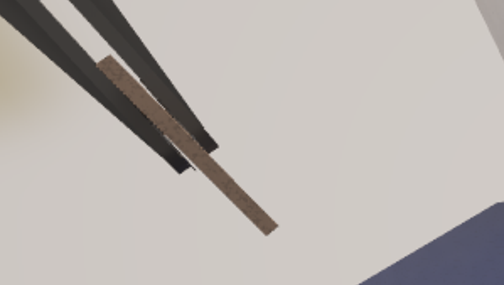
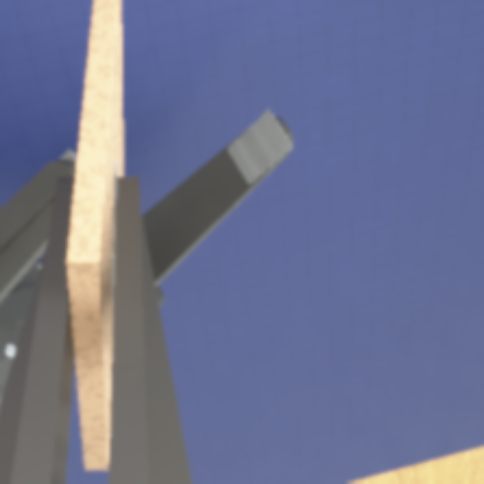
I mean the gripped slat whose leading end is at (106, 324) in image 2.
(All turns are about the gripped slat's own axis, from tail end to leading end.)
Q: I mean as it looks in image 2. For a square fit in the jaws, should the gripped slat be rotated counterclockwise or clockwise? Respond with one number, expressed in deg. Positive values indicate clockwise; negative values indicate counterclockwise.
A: -3
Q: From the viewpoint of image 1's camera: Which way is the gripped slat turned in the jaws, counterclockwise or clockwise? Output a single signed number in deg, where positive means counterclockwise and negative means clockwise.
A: 3
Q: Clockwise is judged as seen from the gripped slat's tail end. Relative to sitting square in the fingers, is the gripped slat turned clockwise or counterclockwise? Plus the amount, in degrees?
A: 3 deg clockwise
